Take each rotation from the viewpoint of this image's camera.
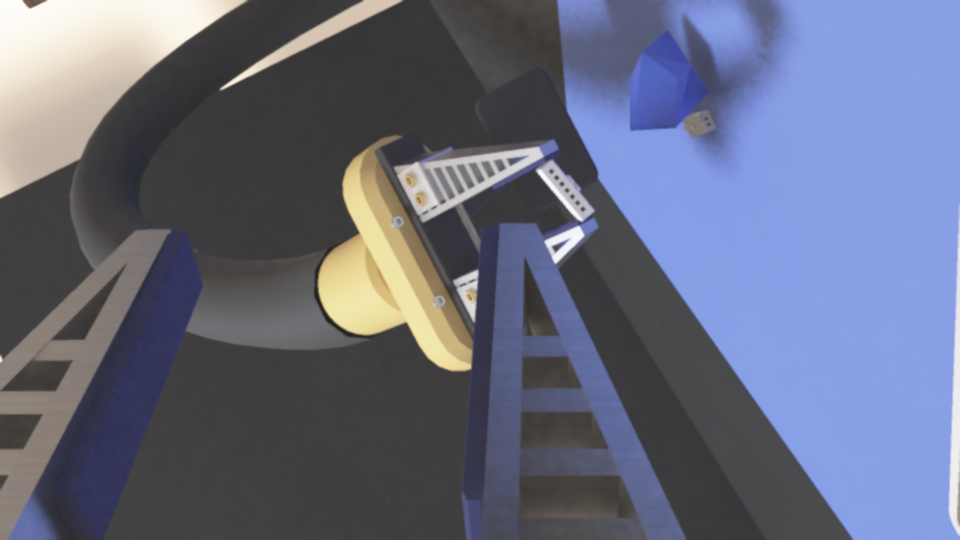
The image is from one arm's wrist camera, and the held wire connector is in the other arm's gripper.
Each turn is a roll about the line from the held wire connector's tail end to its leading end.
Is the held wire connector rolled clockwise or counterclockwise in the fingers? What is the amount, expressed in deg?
Counterclockwise, 13°
